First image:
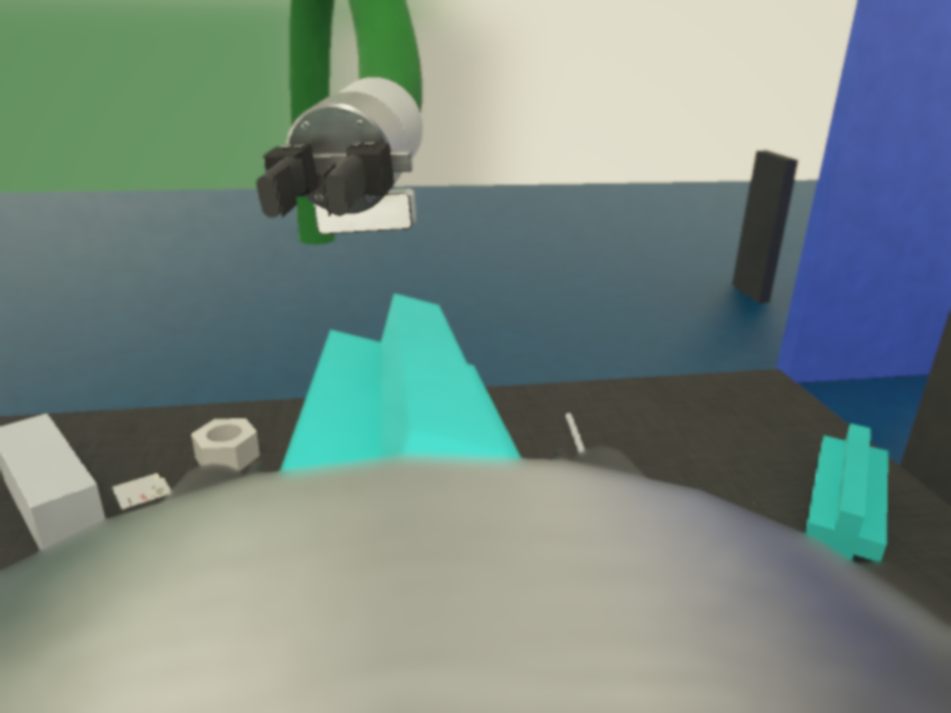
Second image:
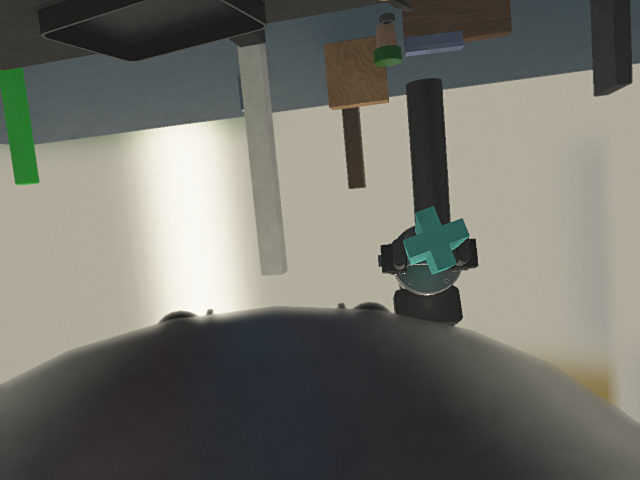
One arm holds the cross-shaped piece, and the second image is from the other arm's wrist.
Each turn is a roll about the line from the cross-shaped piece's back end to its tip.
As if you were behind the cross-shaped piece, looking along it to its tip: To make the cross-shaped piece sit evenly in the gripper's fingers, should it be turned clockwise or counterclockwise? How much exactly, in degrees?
17 degrees counterclockwise
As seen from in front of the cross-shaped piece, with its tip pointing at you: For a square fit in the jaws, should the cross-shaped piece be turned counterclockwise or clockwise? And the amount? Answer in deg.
17 degrees clockwise
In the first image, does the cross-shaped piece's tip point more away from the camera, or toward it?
Away
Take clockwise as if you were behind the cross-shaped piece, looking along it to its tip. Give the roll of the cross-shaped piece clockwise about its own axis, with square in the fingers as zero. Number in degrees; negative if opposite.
+17
